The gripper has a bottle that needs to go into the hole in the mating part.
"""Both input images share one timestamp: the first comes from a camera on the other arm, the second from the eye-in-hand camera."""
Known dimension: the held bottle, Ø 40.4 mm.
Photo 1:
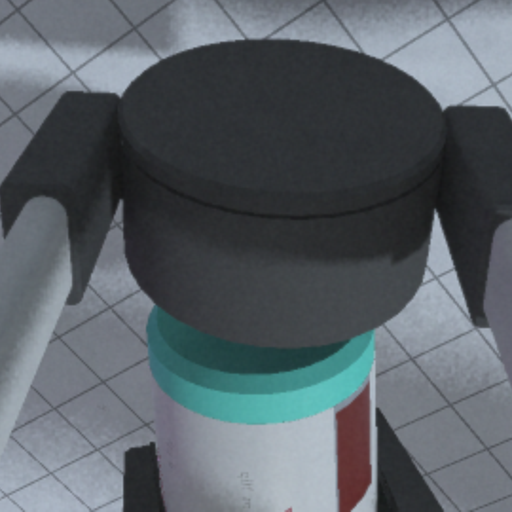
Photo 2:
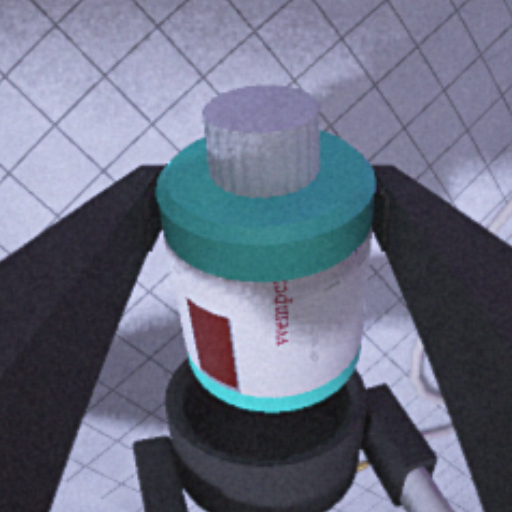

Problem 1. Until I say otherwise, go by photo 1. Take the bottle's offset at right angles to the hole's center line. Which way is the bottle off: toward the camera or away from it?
Toward the camera, 1.2 mm.

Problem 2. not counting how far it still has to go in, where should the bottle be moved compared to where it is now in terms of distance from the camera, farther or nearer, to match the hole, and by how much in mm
farther, 1.2 mm

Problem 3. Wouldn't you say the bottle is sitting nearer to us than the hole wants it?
Yes

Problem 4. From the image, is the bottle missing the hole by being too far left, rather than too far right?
Yes

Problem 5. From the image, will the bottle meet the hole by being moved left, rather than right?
No

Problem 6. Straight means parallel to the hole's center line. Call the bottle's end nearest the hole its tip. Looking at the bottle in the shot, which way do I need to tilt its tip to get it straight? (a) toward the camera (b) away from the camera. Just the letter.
a

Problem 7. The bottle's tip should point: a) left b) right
b

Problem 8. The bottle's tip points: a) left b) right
a

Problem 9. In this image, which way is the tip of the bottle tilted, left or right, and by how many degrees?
Left, 5 degrees
